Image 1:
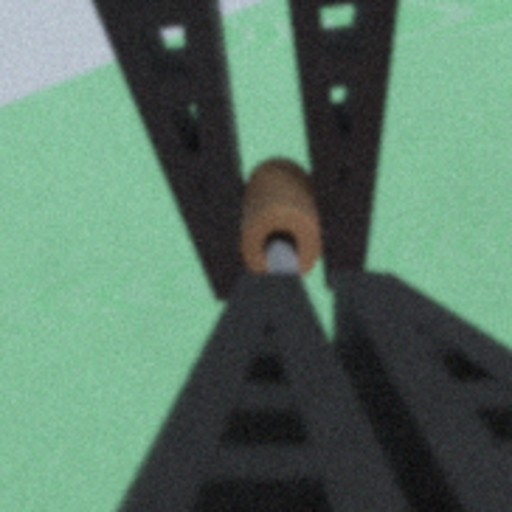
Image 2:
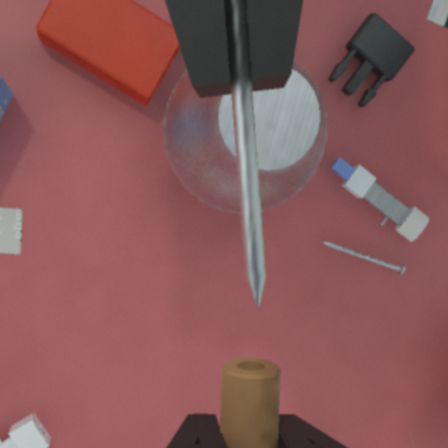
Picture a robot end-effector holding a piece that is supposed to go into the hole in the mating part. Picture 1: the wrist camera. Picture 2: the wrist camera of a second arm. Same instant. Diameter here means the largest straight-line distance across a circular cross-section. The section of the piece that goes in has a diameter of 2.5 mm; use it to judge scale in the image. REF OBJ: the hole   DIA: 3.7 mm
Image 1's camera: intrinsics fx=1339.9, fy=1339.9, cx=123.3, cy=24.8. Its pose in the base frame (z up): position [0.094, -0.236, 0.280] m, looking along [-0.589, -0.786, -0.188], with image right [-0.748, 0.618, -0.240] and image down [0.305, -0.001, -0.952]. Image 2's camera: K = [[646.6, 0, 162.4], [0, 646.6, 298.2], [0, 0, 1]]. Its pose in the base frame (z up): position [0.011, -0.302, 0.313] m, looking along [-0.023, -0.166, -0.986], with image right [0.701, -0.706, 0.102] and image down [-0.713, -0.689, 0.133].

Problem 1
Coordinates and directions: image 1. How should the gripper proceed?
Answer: Tilt the piece's back end 6° left, pivoting on its tip. Move the piece 1 mm right and 3 mm away from the camera. Then slide it straight in.
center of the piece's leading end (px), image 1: (275, 243)
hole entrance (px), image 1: (280, 246)
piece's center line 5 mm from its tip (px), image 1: (281, 260)
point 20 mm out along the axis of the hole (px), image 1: (282, 314)
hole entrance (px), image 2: (250, 365)
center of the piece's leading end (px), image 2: (257, 306)
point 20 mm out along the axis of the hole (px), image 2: (255, 215)
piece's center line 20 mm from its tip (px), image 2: (245, 144)
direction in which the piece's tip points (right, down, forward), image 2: [0.10, 0.98, 0.19]
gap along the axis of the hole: 9 mm
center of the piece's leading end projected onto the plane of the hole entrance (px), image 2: (255, 373)
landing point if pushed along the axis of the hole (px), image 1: (274, 218)
